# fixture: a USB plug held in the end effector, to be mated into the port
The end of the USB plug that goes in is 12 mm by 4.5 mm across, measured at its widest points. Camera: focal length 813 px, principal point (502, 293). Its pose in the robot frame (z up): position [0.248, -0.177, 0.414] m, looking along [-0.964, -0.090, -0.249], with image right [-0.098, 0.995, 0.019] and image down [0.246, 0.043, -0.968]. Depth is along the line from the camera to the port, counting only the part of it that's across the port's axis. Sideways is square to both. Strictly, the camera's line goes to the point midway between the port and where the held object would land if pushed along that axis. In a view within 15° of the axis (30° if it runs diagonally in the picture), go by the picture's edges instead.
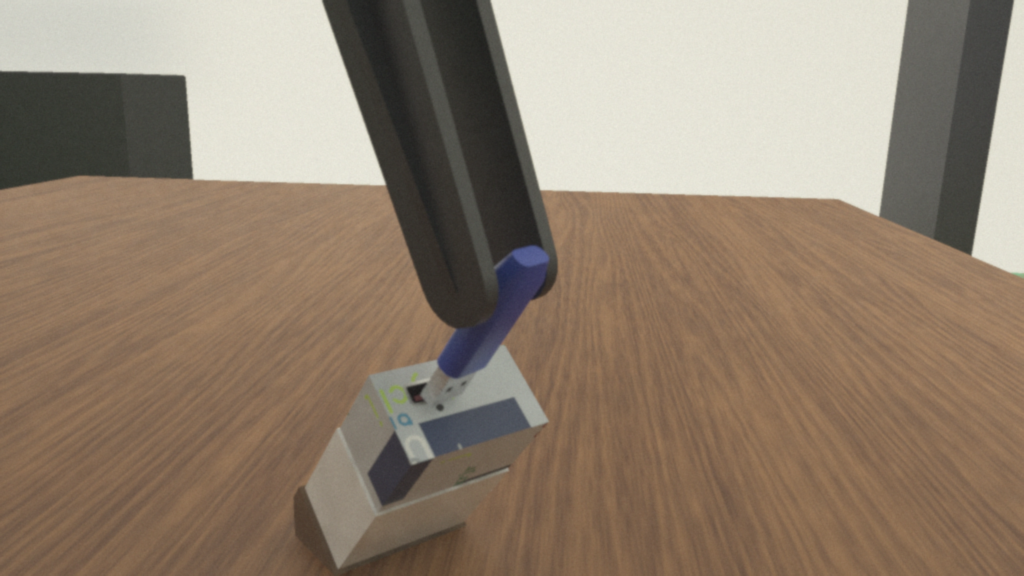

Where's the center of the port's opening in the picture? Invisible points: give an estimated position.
(430, 390)
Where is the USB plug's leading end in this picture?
(441, 394)
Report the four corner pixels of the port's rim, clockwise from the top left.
(405, 387), (446, 376), (455, 393), (413, 404)
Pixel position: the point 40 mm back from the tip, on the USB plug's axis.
(513, 282)
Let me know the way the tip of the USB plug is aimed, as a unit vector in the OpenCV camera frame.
[-0.45, 0.70, 0.55]
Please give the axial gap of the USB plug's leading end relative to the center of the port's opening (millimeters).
1 mm
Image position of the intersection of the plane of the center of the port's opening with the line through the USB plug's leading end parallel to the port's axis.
(440, 396)
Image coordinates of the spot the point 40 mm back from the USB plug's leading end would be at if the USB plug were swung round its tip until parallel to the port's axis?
(506, 297)
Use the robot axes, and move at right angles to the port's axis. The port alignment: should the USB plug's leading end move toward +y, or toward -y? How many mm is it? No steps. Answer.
-y, 2 mm
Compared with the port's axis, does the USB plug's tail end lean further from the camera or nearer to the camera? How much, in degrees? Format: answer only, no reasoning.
further, 9°
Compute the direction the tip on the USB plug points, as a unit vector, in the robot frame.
[-0.32, -0.47, -0.82]
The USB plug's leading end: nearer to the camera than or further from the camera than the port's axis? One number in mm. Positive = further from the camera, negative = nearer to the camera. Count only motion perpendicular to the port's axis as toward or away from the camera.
0
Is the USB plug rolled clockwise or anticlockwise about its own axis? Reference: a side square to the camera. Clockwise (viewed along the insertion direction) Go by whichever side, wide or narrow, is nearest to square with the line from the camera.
clockwise
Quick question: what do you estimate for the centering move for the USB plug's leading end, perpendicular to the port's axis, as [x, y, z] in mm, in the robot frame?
[-0.2, -2.4, 1.5]
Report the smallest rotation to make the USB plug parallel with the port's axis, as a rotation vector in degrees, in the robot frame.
[0, 8, -4]
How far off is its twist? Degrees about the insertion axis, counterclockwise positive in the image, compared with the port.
+11
